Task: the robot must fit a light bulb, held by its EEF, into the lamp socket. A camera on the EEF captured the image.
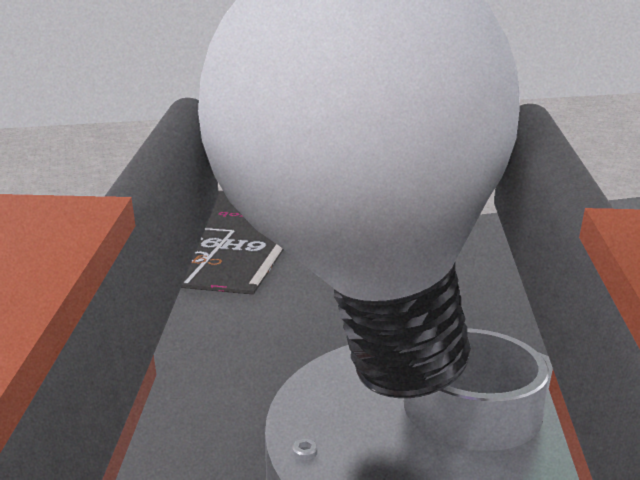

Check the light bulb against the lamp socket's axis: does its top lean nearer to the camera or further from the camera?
nearer

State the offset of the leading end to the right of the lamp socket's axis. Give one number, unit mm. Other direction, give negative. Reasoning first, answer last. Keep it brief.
Leading end at (412, 360), lamp socket at (476, 360)
Gap along the axis ≈ 3.5 mm
Pushed straight in, it lands at (411, 374)
Its miss has a component of 64.1 px to the left
Scale that way ≈ 4.53 px/mm
Offset = 64.1 / 4.53 = 14.2 mm
Answer: -14.2

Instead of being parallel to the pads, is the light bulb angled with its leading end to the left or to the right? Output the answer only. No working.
right

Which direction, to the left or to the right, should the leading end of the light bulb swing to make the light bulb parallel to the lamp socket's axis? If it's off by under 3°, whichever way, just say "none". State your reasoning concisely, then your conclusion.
Leading end at (412, 360)
50 mm back along its center line: (367, 154)
If it were straight, that would be at (426, 134)
The difference has a component of 53.1 px to the left
At about 5.29 px/mm, that's 53.1 / 5.29 = 10.0 mm
Its top leans asin(10.0 / 50) = 12° that way, so its leading end points to the right
Answer: left

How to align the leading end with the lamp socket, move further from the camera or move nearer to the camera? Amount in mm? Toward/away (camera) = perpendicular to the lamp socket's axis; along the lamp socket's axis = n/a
further, 9.1 mm
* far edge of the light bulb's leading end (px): (414, 326)
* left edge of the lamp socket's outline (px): (417, 353)
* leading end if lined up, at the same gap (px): (478, 346)
